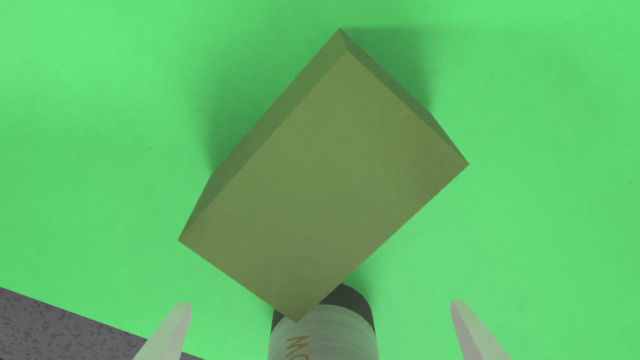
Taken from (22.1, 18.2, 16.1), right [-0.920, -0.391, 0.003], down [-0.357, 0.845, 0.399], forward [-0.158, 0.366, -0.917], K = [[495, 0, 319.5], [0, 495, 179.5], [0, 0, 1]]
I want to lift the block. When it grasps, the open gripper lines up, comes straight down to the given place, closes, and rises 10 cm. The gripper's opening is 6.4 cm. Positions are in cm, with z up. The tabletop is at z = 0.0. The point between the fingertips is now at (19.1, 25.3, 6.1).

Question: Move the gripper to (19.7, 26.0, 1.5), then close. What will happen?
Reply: It slips out as the fingers close.
